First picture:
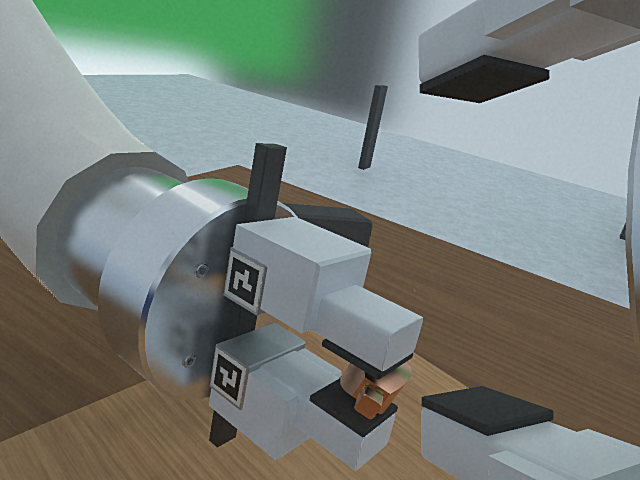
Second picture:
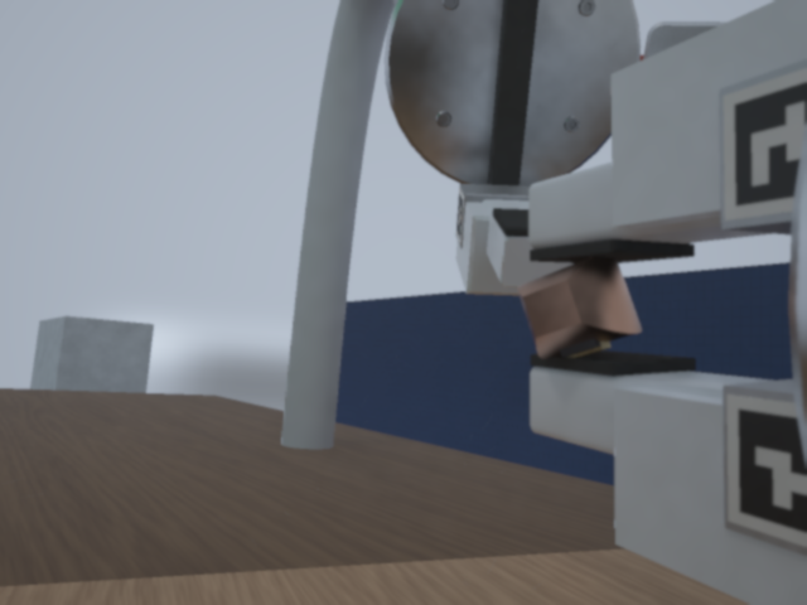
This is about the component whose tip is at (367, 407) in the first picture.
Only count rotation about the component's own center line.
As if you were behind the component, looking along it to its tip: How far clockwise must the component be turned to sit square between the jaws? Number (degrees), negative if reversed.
18

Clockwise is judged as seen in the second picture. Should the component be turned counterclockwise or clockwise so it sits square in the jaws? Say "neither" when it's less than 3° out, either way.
Clockwise

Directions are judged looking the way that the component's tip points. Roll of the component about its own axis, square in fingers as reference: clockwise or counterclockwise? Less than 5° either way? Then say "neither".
Counterclockwise
